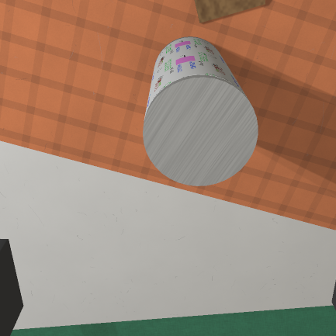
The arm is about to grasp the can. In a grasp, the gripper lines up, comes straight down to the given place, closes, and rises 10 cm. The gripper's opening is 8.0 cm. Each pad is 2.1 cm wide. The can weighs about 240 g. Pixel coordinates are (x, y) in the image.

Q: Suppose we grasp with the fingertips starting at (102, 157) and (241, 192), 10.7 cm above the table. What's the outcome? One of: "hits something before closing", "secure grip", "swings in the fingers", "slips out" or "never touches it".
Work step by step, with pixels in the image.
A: Way in: clear.
The fingers overlap it by 2.7 cm from their tips.
They meet a corner or a slope.
That's too steep for friction to hold.
Answer: slips out
